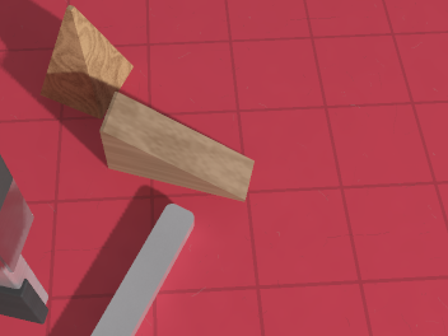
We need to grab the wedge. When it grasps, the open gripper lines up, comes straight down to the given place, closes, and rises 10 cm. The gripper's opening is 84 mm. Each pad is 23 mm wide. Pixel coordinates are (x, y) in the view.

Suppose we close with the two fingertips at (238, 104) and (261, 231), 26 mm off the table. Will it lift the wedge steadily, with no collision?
No
